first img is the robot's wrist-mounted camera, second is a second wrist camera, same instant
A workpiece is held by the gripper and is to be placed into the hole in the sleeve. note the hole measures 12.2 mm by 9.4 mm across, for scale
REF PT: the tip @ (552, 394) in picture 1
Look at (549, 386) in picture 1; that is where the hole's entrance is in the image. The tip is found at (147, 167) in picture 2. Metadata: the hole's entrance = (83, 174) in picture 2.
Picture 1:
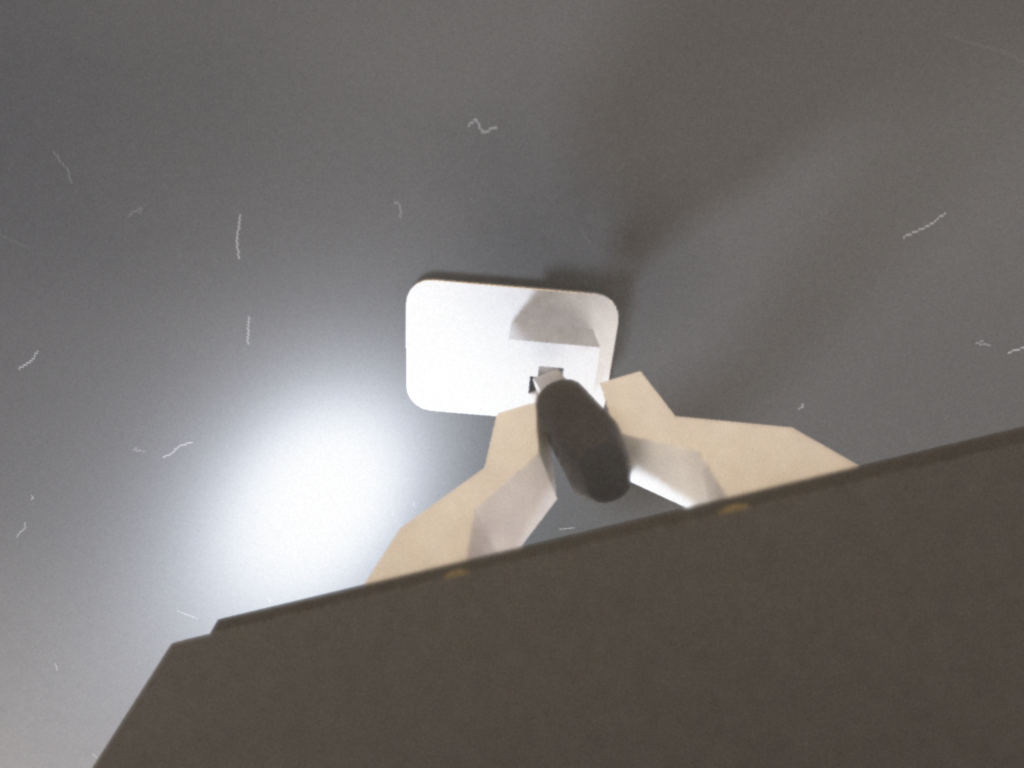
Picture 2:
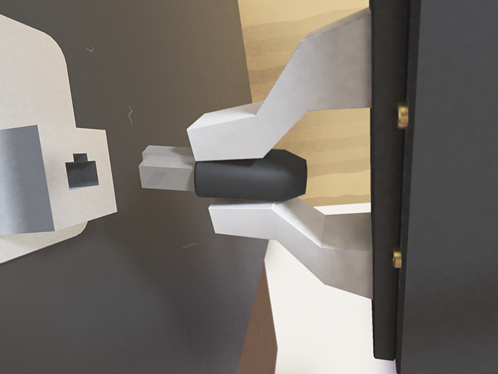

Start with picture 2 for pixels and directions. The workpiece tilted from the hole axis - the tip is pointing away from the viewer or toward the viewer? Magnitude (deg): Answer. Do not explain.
7° toward
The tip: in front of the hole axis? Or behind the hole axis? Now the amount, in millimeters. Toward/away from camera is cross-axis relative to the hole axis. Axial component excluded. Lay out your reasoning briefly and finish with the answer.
Picture 2: tip at (147, 167), hole at (83, 174)
Picture 1: tip at (552, 394), hole at (549, 386)
Let g be the gap along the axis, d the offset away from picture 2's camera, and s the offset downward in picture 2
s ≈ -0.2 mm
In picture 2 it looks 16.2 mm out along the axis: 0.79 g + 0.61 d = 16.2
In picture 1 it looks 2.0 mm out along the axis: 0.39 g - 0.91 d + 0.16 s = 2.0
Solving: g = 16.7 mm, d = 4.9 mm
Answer: 4.9 mm behind
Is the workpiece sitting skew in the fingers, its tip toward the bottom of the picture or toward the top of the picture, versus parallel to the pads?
up
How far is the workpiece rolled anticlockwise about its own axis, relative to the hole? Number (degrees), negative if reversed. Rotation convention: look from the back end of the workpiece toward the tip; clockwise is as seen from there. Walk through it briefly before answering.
Across its tip, its midline runs from (145, 152) to (149, 181)
Matched to the hole, that would run from (147, 151) to (147, 182)
So it's rolled about 23° anticlockwise
Answer: 23
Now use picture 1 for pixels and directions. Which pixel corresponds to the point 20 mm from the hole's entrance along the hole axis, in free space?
(551, 418)
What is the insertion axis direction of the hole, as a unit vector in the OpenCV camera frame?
[0.04, -0.38, 0.92]
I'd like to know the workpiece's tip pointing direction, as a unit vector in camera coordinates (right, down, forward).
[-0.12, -0.28, 0.95]
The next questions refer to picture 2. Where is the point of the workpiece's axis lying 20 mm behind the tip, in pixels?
(218, 171)
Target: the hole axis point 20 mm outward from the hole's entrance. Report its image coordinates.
(150, 167)
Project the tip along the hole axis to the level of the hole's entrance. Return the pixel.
(94, 172)
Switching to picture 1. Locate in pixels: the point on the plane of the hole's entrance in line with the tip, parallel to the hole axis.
(550, 370)
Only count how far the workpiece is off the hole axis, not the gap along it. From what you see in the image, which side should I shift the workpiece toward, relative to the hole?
The left
